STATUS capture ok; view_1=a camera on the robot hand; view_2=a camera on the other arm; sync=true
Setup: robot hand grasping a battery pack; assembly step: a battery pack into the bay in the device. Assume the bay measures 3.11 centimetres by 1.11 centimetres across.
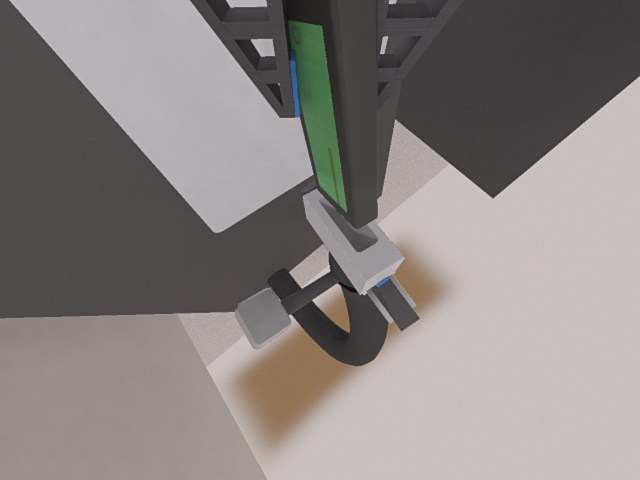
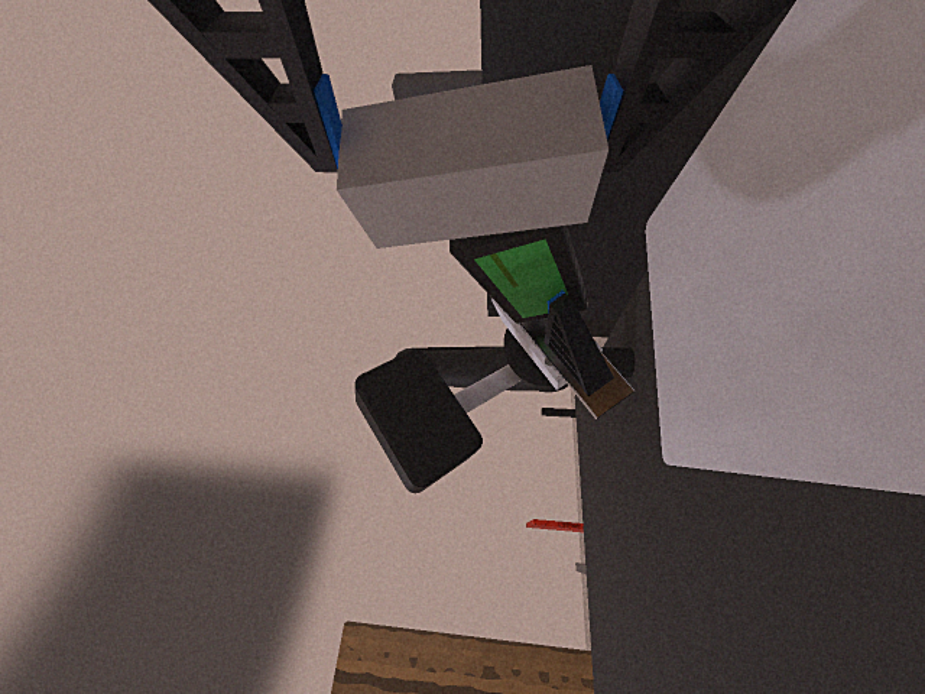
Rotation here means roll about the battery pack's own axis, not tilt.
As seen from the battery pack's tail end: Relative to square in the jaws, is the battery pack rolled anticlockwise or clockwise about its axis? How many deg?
Anticlockwise, 30 deg
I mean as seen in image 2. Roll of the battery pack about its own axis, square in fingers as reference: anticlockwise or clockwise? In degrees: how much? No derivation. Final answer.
Clockwise, 30 deg
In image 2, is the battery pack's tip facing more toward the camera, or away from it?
Toward
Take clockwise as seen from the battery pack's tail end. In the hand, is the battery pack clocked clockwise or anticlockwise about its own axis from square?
Anticlockwise
